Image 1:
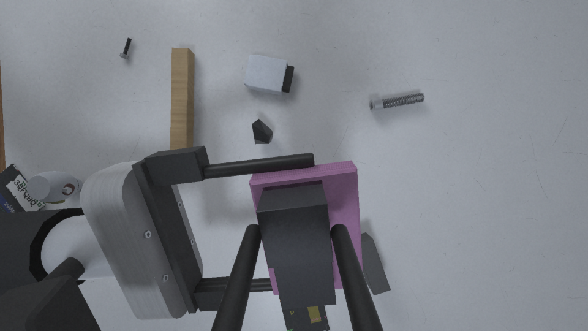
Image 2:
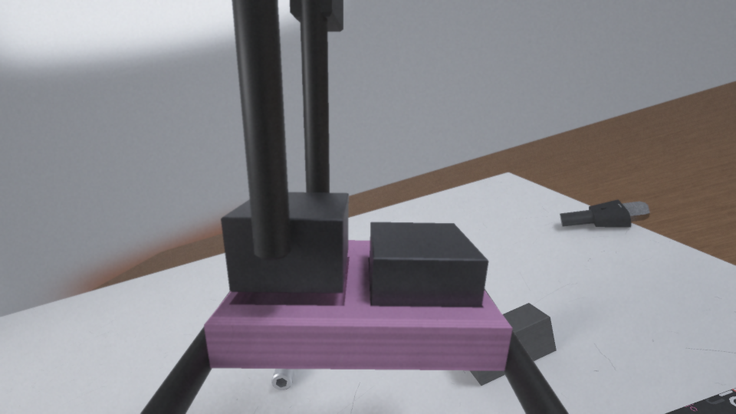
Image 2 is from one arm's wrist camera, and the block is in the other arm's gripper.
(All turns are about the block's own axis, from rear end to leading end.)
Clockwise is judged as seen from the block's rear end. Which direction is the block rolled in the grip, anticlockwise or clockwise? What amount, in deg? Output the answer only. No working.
8° anticlockwise
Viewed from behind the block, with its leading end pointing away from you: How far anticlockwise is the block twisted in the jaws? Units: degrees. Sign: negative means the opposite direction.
8
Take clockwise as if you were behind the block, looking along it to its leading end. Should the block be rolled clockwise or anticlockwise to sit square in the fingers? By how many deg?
8° clockwise
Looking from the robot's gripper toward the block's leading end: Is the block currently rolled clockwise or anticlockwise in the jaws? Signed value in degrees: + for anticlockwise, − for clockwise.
8
